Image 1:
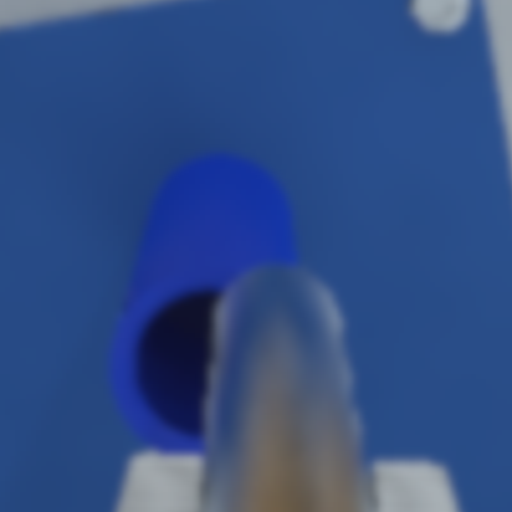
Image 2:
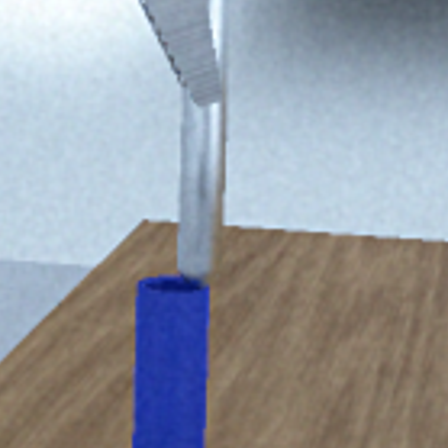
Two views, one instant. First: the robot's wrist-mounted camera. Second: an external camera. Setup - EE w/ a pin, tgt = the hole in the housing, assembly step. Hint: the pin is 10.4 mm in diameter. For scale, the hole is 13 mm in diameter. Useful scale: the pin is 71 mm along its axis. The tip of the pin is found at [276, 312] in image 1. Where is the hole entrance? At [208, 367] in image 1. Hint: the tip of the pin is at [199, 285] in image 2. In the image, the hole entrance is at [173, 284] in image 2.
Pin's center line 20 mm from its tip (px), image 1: [279, 379]
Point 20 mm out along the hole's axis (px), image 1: [202, 442]
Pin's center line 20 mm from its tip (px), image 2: [201, 201]
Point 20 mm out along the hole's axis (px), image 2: [175, 200]
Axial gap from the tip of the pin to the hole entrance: 0.0011 m
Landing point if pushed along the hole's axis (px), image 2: [199, 290]
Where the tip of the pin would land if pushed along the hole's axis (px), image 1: [275, 308]

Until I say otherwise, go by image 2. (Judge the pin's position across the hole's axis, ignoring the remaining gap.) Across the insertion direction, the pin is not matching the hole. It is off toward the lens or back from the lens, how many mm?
Toward the lens, 4.8 mm.

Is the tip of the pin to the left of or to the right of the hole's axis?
Right

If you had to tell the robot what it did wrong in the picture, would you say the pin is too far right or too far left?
I'd say it's too far right.
